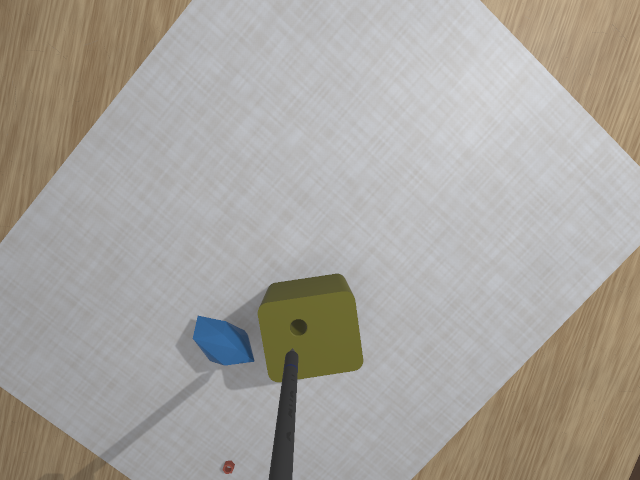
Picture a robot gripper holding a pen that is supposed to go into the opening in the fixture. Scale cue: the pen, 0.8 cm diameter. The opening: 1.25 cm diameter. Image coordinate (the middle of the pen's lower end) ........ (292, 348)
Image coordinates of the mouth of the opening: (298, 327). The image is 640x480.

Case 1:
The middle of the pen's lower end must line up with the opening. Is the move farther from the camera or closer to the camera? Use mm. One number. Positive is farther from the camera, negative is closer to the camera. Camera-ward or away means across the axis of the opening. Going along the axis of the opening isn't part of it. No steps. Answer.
-1
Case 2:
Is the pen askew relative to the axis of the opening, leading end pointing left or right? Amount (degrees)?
0°
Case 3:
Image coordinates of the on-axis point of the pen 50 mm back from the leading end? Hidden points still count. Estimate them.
(288, 396)
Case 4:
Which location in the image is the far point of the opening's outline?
(297, 335)
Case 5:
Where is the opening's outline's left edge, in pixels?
(289, 327)
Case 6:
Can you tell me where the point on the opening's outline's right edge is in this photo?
(306, 328)
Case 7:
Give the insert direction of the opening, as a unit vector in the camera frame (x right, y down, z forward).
[-0.03, -0.12, 0.99]
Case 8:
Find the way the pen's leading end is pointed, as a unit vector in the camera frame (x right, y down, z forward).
[-0.03, -0.12, 0.99]
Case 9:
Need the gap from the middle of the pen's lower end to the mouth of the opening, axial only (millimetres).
32 mm
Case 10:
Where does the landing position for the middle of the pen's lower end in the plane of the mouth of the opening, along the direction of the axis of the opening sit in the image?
(294, 329)
